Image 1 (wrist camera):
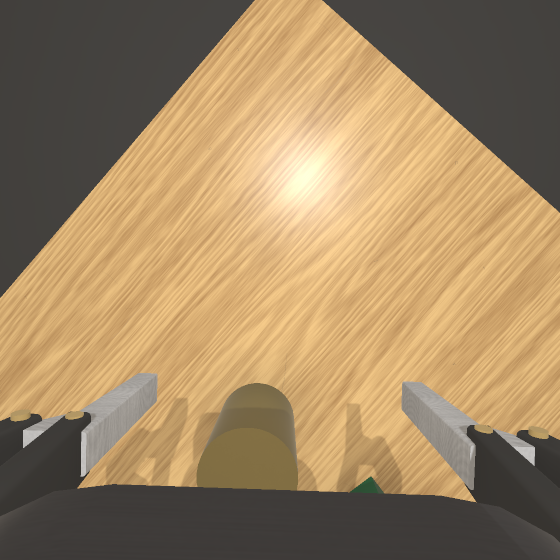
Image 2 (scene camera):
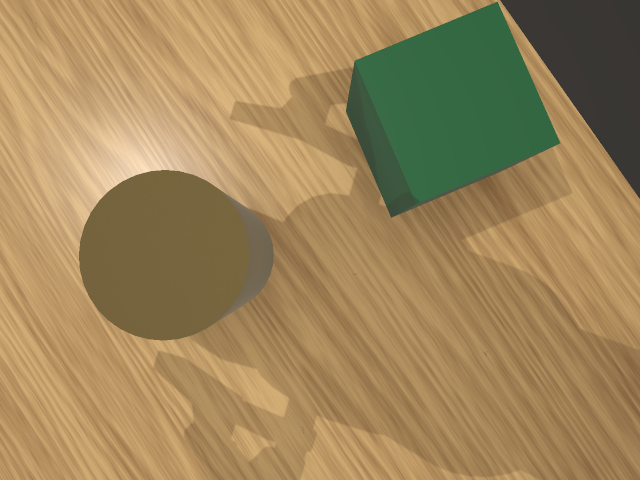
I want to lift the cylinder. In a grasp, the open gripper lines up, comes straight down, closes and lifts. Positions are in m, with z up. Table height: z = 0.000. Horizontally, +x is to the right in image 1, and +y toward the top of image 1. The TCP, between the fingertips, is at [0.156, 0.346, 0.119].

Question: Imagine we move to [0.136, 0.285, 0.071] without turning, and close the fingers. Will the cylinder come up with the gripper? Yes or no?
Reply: Yes
